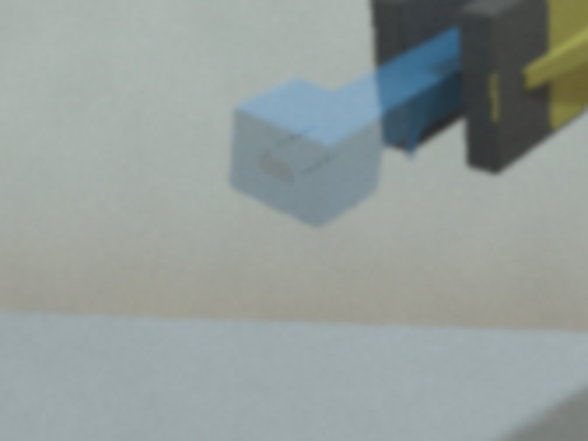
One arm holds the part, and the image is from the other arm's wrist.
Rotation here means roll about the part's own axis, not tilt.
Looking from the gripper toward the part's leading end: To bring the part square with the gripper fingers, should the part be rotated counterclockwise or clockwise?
clockwise

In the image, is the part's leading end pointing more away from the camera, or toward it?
toward

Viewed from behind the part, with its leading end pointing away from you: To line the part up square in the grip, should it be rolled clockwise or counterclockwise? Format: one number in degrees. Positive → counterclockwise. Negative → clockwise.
-10

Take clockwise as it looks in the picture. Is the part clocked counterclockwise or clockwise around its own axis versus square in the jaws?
clockwise
